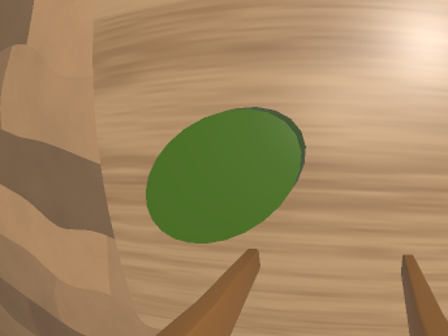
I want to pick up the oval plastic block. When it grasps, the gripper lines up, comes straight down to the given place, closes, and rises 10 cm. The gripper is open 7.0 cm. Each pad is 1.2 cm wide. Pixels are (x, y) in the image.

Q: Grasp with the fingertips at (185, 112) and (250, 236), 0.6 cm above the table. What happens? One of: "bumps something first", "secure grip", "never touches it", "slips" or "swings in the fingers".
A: secure grip
